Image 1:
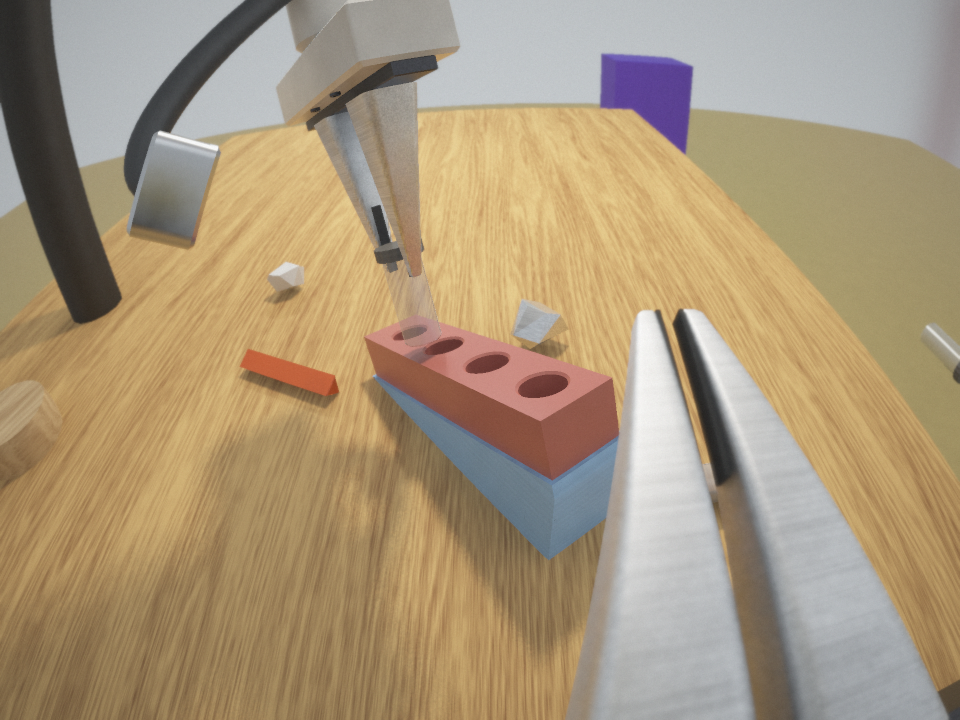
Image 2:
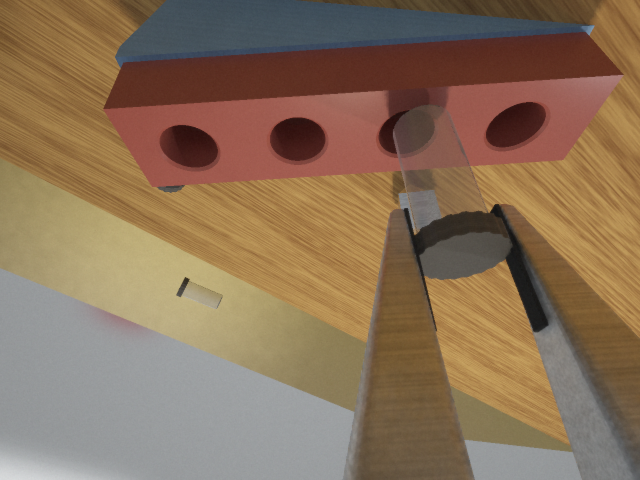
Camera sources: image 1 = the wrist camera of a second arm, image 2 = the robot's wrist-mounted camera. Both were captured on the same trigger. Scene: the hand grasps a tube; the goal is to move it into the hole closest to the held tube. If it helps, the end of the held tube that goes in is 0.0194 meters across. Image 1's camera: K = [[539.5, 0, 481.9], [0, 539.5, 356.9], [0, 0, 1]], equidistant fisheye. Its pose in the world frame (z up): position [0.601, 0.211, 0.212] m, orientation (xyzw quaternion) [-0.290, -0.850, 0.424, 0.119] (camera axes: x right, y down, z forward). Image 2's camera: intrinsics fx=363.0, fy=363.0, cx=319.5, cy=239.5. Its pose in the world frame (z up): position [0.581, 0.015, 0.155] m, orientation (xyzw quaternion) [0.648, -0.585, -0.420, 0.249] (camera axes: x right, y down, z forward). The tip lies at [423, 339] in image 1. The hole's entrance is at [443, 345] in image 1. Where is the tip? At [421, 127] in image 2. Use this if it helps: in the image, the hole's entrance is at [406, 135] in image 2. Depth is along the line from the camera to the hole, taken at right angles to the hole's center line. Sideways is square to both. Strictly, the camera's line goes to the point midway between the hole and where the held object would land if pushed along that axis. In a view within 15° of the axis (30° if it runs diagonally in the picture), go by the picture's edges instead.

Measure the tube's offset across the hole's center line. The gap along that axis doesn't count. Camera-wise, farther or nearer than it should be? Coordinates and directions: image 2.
Nearer

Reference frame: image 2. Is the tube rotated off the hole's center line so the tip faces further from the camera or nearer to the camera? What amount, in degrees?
0 deg

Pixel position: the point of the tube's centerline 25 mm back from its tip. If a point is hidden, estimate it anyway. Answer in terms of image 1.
[410, 293]

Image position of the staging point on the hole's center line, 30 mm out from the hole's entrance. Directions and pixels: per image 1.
[428, 291]

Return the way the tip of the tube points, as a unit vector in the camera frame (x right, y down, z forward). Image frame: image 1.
[0.22, 0.90, 0.38]

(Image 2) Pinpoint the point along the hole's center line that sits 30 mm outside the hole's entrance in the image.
[424, 198]

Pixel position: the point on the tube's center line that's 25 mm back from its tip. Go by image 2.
[438, 183]

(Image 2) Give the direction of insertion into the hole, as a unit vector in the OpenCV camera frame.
[-0.05, -0.83, 0.55]

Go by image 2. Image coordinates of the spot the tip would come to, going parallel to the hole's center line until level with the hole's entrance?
[417, 114]

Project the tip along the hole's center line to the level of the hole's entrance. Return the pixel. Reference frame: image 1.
[427, 351]
